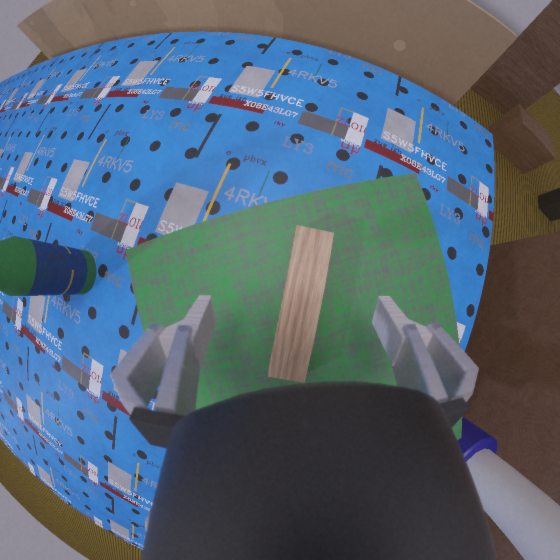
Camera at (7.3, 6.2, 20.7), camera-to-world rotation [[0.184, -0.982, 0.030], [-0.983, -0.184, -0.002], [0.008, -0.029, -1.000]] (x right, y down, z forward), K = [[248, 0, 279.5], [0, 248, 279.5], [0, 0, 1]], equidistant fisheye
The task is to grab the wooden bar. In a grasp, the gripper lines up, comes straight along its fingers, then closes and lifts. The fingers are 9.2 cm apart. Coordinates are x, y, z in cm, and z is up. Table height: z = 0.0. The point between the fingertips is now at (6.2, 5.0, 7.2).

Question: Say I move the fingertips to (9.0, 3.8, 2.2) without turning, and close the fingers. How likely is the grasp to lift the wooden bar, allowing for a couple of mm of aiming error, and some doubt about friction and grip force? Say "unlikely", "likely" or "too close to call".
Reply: too close to call

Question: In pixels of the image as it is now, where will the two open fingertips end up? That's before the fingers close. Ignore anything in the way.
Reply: (251, 270) and (370, 271)

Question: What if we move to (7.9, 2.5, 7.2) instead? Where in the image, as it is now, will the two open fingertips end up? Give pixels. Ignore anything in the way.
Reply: (261, 288) and (414, 288)

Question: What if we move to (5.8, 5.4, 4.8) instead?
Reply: (214, 311) and (353, 312)

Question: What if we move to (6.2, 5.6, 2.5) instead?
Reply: (221, 302) and (344, 303)

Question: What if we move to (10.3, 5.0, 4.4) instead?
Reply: (235, 245) and (369, 247)
